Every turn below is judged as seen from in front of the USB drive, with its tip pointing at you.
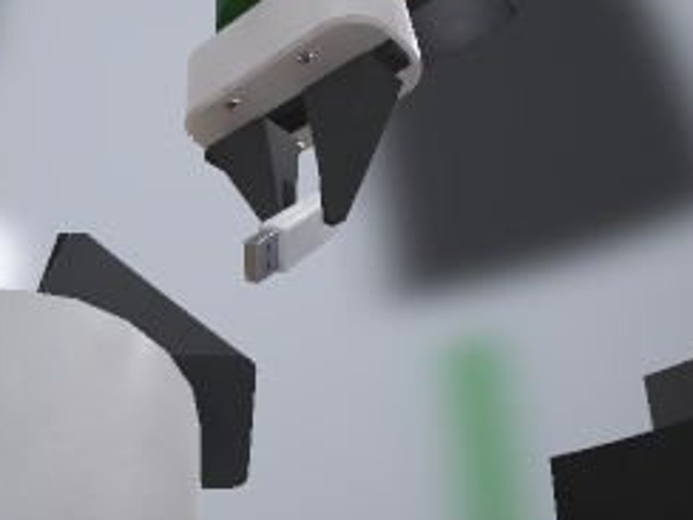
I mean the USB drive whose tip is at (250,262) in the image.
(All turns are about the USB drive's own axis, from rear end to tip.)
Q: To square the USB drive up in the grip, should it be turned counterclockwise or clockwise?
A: Counterclockwise
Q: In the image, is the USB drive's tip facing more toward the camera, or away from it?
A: Toward
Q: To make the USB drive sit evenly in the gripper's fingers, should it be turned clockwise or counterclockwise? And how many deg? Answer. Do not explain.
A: 28 deg counterclockwise
